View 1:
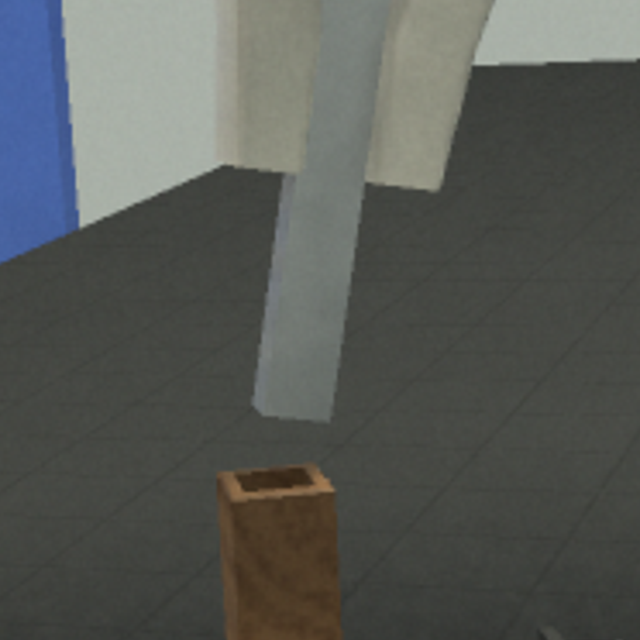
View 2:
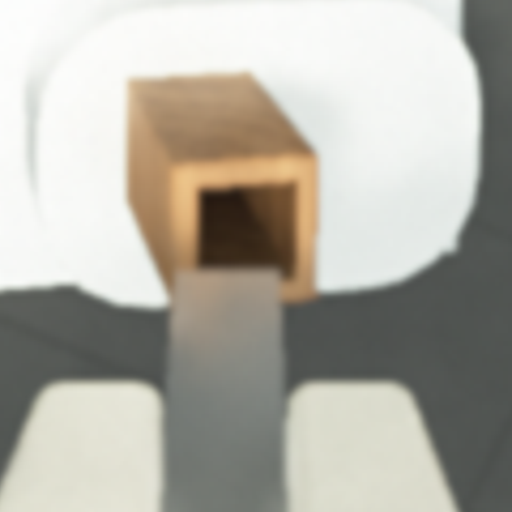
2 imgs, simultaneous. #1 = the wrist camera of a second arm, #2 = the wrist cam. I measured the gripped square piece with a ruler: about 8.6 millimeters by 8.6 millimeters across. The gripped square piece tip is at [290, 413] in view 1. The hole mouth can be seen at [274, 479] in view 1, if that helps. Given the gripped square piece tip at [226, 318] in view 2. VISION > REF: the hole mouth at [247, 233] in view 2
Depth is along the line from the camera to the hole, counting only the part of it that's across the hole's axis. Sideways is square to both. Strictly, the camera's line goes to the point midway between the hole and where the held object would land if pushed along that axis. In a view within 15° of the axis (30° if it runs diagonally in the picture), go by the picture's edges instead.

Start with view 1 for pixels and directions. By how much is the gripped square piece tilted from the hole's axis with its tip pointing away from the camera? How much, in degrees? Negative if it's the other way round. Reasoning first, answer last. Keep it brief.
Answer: If it were straight, the gripped square piece would be seen about 76° from end-on
It's seen about 83° from end-on
Its back end leans 83 - 76 = 7° away from the camera, so its tip points toward the camera
Answer: -7
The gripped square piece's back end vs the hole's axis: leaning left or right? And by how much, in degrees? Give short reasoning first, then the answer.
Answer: Tip at [290, 413]
50 mm back along its center line: [346, 8]
If it were straight, that would be at [270, 7]
The difference has a component of 77.6 px right
At about 8.32 px/mm, that's 77.6 / 8.32 = 9.3 mm
Its back end leans asin(9.3 / 50) = 11° that way, so its tip points left
Answer: 11° right
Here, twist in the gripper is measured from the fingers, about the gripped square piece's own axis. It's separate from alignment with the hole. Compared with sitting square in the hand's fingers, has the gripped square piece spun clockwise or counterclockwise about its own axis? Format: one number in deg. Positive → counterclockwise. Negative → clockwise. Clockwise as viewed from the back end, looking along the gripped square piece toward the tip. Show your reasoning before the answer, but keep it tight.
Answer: Across its tip, its midline runs from [257, 410] to [323, 417]
Square in the fingers, that would run from [257, 410] to [323, 417]
So it's rolled about 0°
Answer: 0
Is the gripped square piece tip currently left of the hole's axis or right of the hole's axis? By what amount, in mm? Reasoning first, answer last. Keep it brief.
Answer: Tip at [290, 413], hole at [274, 479]
Gap along the axis ≈ 7.1 mm
Pushed straight in, it lands at [293, 468]
Its miss has a component of 19.9 px right
Scale that way ≈ 7.9 px/mm
Offset = 19.9 / 7.9 = 2.5 mm
Answer: 2.5 mm right
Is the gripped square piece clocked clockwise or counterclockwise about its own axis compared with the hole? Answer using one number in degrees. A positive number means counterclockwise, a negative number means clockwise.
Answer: 0
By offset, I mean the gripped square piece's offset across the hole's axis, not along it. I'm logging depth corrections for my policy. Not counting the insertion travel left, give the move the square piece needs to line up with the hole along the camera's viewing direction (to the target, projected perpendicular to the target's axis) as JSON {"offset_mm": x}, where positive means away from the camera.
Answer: {"offset_mm": -4.9}
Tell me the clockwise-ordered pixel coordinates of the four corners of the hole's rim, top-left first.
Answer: [233, 474], [303, 467], [316, 485], [244, 492]
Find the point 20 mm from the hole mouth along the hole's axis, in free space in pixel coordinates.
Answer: [265, 322]
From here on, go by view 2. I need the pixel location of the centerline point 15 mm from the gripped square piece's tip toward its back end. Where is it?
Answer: [225, 412]
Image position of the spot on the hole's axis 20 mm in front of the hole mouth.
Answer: [301, 323]
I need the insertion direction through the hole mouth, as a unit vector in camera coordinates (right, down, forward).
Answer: [-0.24, -0.10, 0.96]
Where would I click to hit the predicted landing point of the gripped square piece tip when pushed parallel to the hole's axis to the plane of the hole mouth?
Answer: [210, 286]
